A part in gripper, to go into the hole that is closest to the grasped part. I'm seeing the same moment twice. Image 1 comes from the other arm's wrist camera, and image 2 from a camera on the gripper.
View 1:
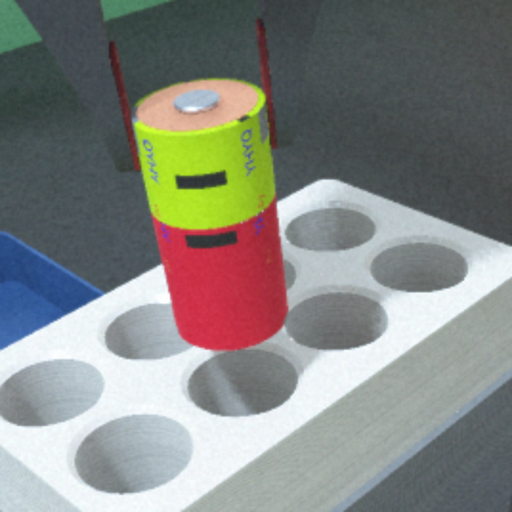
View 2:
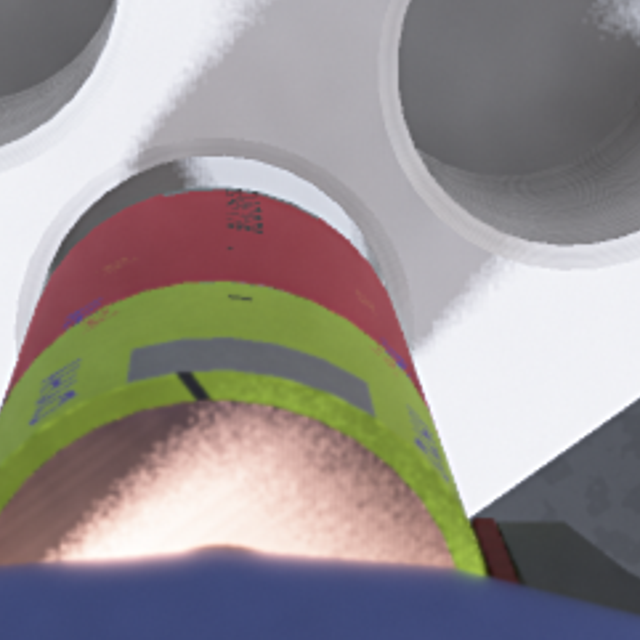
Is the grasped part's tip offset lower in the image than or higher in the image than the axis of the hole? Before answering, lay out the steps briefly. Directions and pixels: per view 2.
Leading end at x=215, y=377, hole at x=215, y=339
Gap along the axis ≈ 20.2 mm
Pushed straight in, it lands at x=208, y=322
Its miss has a component of 17.0 px up in the image
Scale that way ≈ 10.25 px/mm
Offset = 17.0 / 10.25 = 1.7 mm
Final answer: Higher

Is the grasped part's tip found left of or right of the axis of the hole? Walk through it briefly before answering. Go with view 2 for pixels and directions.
Leading end at x=215, y=377, hole at x=215, y=339
Gap along the axis ≈ 20.2 mm
Pushed straight in, it lands at x=208, y=322
Its miss has a component of 7.2 px left
Scale that way ≈ 10.48 px/mm
Offset = 7.2 / 10.48 = 0.7 mm
Final answer: Left

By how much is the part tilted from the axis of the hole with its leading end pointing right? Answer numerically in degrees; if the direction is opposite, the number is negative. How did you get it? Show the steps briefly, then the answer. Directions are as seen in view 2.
Leading end at x=215, y=377
30 mm back along its center line: x=215, y=483
If it were straight, that would be at x=229, y=484
The difference has a component of 13.8 px left
At about 13.7 px/mm, that's 13.8 / 13.7 = 1.0 mm
Its rear end leans asin(1.0 / 30) = 2° that way, so its leading end points right
Final answer: 2
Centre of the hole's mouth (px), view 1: x=242, y=376
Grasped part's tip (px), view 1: x=232, y=318
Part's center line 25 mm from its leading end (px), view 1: x=219, y=239
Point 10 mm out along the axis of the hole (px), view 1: x=238, y=349
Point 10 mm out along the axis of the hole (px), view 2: x=219, y=365
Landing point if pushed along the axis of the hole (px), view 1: x=239, y=374
